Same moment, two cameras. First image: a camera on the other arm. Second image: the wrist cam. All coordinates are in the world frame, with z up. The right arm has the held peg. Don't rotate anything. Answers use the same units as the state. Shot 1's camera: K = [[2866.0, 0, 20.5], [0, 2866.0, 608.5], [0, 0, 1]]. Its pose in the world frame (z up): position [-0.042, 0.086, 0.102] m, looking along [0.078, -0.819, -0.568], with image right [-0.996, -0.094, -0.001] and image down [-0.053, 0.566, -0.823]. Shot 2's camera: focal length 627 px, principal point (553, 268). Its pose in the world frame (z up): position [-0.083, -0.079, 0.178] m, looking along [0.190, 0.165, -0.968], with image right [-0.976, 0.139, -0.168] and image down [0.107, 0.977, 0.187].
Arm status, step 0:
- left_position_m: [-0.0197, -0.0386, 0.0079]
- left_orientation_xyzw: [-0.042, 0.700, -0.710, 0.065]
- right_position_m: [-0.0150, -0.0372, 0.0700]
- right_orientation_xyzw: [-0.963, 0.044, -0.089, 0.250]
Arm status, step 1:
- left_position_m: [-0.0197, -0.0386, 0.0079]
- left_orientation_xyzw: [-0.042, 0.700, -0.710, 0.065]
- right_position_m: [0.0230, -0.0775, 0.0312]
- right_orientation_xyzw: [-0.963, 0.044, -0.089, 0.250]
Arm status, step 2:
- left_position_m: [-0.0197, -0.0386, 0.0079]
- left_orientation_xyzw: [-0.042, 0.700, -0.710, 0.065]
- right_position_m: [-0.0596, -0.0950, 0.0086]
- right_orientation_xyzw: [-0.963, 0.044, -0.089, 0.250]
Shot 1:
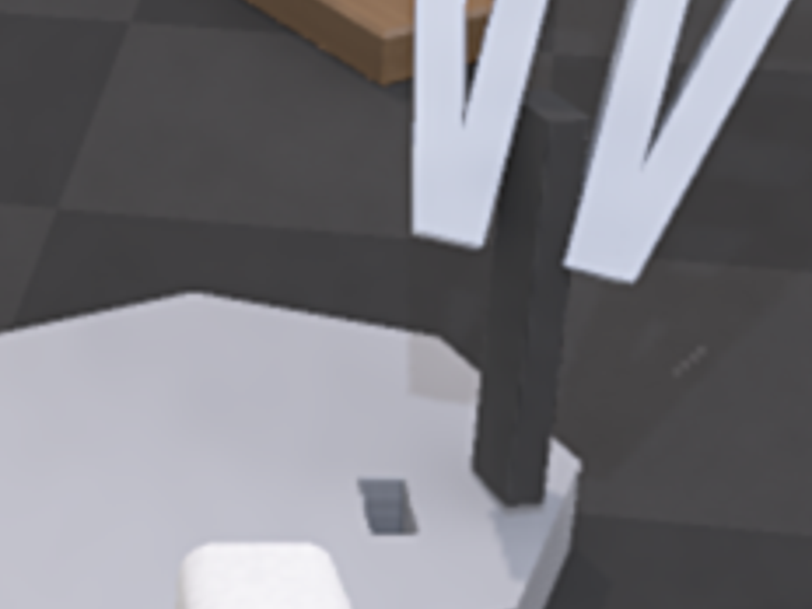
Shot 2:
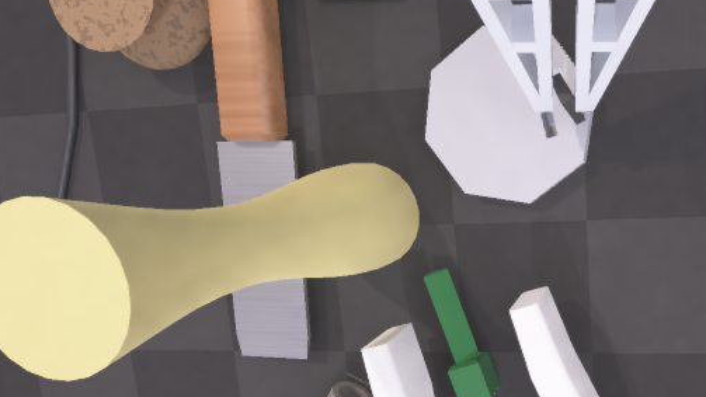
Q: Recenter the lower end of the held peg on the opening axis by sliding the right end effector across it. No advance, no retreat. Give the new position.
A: [-0.0511, -0.0927, 0.0086]

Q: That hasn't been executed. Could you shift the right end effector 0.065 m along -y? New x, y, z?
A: [-0.0596, -0.1600, 0.0086]
